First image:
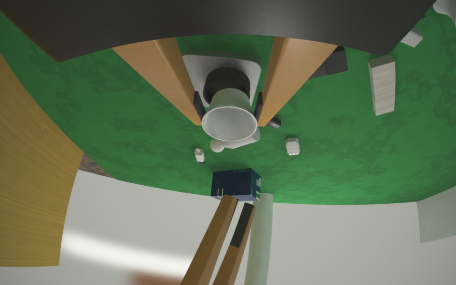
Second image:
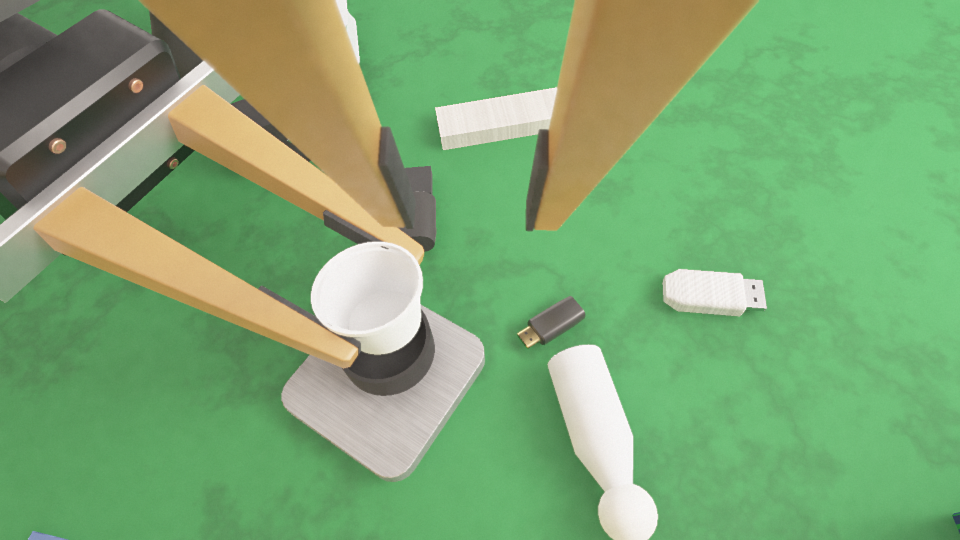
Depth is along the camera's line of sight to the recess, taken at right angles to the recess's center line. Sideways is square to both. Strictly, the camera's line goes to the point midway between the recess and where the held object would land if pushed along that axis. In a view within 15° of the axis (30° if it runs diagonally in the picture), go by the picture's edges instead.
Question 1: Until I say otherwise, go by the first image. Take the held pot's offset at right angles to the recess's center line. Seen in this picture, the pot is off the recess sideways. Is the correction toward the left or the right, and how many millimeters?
Toward the left, 4.2 mm

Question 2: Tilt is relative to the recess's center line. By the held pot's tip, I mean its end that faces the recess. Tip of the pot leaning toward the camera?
No

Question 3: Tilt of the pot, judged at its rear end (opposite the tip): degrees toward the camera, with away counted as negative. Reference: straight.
5.4°

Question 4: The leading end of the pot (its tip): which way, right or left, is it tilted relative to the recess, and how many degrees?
Left, 2.2°
